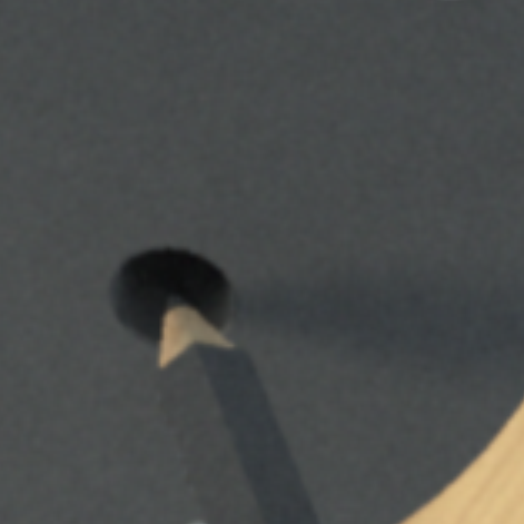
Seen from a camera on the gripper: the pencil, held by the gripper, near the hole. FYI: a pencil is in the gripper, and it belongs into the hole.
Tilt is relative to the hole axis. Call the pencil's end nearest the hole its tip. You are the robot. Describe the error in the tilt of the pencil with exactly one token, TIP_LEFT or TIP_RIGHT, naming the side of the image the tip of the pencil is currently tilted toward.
TIP_LEFT

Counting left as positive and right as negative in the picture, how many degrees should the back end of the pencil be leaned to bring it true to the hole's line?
16°

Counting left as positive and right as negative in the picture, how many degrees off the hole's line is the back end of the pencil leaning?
-16°
